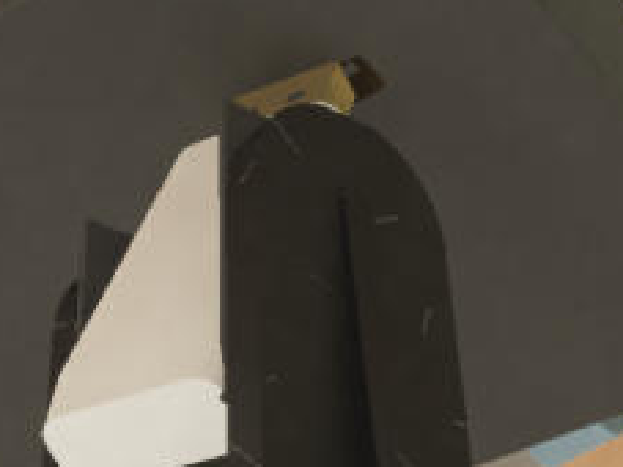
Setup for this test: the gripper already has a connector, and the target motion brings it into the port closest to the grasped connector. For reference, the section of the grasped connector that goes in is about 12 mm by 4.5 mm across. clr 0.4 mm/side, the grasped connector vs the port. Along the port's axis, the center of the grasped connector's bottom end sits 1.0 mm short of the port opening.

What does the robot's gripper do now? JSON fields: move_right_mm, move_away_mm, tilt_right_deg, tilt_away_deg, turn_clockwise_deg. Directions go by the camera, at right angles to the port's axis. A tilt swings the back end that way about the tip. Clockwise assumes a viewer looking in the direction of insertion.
{"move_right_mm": 2.9, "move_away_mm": 0.7, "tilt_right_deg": 10, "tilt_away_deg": 16, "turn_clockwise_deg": -8}
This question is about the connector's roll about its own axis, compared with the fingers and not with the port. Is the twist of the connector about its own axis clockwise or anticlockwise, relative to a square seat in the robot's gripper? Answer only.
clockwise
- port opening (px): [323, 96]
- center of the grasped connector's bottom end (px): [295, 96]
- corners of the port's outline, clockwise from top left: [258, 106], [359, 54], [389, 85], [289, 136]
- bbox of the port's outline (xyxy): [258, 54, 389, 136]
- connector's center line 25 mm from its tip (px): [236, 227]
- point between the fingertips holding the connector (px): [241, 200]
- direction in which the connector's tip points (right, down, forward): [0.22, -0.49, 0.84]
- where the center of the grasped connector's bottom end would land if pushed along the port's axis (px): [295, 89]
